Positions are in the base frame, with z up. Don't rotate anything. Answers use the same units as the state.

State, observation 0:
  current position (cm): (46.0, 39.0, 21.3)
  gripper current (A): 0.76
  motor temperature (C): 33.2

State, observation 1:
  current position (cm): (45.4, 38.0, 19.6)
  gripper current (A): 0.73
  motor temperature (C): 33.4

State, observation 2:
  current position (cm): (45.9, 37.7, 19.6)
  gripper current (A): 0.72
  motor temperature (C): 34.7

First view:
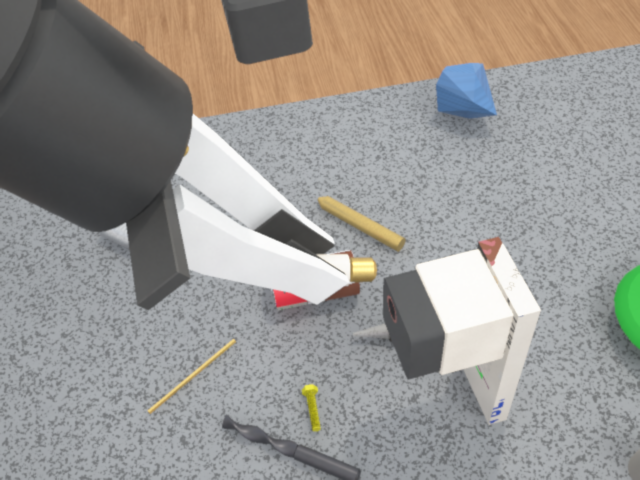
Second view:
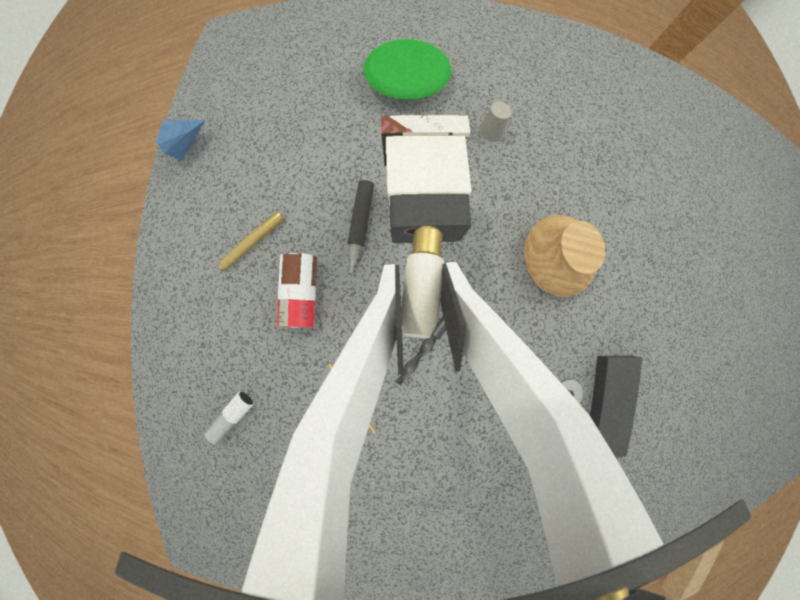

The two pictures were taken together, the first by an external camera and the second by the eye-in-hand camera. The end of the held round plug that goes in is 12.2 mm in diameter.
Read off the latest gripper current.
0.72 A
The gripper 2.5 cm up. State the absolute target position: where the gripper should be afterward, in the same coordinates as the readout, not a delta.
(45.9, 37.7, 22.1)
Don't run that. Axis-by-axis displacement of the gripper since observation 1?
(0.5, -0.3, 0.0)
